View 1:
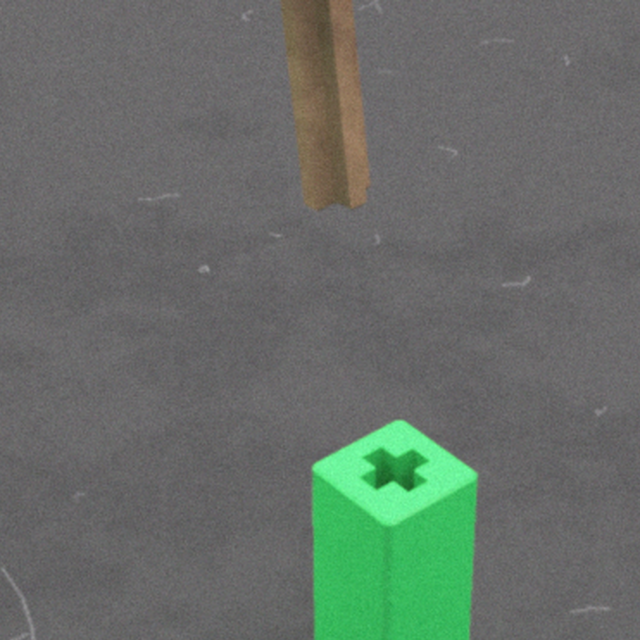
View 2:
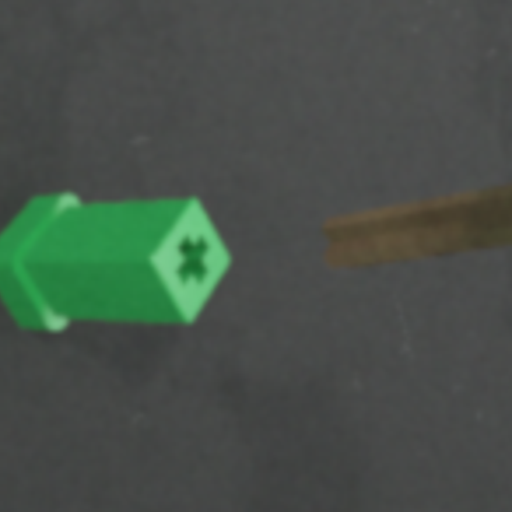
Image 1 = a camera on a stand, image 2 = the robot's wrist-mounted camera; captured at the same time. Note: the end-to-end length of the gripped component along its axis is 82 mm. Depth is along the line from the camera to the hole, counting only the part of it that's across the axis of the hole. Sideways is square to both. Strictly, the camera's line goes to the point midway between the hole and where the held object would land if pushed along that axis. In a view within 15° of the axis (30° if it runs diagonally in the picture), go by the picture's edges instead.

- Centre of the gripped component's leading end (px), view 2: (335, 243)
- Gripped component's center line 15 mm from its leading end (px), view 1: (324, 72)
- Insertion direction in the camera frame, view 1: [0.02, 0.76, 0.65]
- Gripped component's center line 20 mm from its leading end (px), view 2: (439, 226)
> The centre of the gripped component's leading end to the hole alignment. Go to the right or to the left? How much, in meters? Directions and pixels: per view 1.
0.007 m right
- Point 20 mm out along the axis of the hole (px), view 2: (280, 259)
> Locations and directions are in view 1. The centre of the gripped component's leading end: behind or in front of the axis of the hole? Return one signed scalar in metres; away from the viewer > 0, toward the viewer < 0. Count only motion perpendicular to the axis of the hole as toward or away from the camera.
+0.003
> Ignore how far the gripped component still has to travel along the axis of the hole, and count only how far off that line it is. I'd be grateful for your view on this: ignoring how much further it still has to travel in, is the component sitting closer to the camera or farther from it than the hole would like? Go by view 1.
farther
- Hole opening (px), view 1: (394, 469)
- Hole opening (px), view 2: (193, 259)
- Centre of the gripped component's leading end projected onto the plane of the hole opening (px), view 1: (338, 455)
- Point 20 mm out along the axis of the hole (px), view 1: (397, 334)
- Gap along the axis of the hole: 0.037 m
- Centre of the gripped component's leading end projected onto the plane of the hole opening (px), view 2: (165, 246)
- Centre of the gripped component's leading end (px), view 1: (337, 198)
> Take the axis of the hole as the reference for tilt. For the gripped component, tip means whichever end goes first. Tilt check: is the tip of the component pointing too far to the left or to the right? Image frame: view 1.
right
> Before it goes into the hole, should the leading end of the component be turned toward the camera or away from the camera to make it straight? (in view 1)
away
